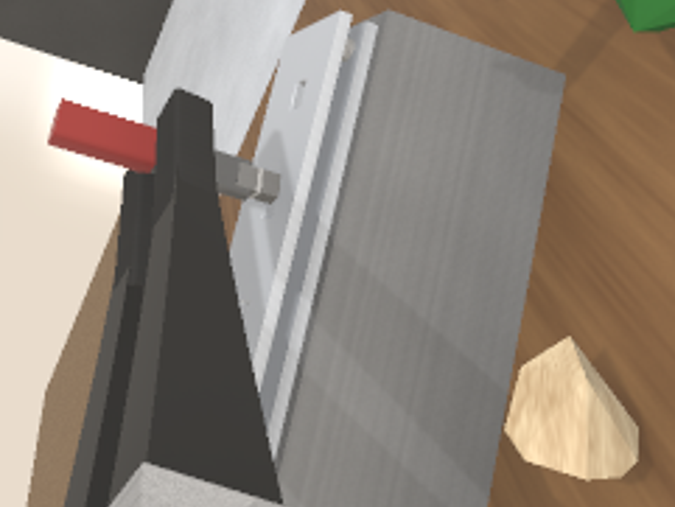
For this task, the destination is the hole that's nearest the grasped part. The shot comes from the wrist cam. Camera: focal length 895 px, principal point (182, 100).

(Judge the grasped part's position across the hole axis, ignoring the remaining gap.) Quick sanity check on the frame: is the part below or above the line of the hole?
Above
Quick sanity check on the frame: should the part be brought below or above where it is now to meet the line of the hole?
Below
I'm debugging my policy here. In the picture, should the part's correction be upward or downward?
Downward
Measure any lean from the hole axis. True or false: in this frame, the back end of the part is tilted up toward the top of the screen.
False
